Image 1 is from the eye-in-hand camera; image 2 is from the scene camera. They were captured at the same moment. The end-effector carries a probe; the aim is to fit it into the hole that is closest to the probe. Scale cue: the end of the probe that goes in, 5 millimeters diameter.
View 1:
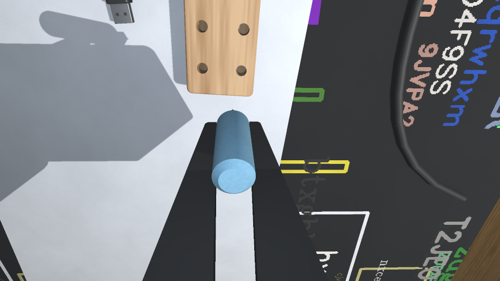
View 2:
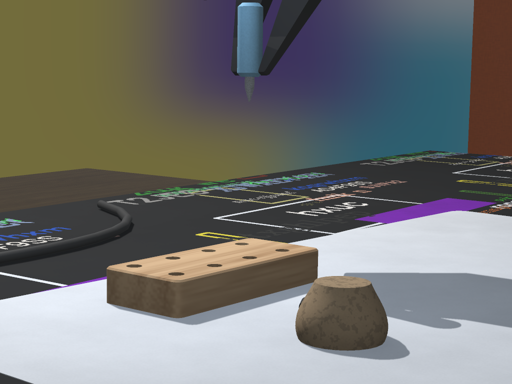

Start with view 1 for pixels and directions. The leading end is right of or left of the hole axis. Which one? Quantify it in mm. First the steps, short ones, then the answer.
Leading end at (232, 110), hole at (241, 70)
Gap along the axis ≈ 75.7 mm
Pushed straight in, it lands at (234, 68)
Its miss has a component of 6.2 px left
Scale that way ≈ 1.44 px/mm
Offset = 6.2 / 1.44 = 4.3 mm
So: 4.3 mm left

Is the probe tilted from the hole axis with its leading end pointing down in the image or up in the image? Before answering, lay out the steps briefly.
Leading end at (232, 110)
50 mm back along its center line: (233, 179)
If it were straight, that would be at (229, 175)
The difference has a component of 4.5 px down in the image
At about 2.78 px/mm, that's 4.5 / 2.78 = 1.6 mm
Its rear end leans asin(1.6 / 50) = 2° that way, so its leading end points up in the image
So: up
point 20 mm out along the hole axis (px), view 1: (241, 78)
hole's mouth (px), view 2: (241, 243)
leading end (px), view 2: (249, 101)
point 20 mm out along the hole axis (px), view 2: (242, 206)
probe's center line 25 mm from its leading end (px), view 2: (249, 53)
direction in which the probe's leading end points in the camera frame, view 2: [-0.01, 1.00, 0.09]
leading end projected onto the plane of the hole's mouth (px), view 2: (247, 245)
